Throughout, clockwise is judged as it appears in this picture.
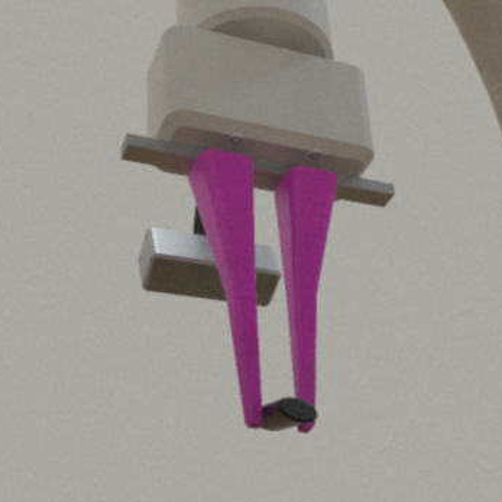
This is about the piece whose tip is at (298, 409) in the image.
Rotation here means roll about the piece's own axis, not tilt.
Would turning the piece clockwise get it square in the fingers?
No
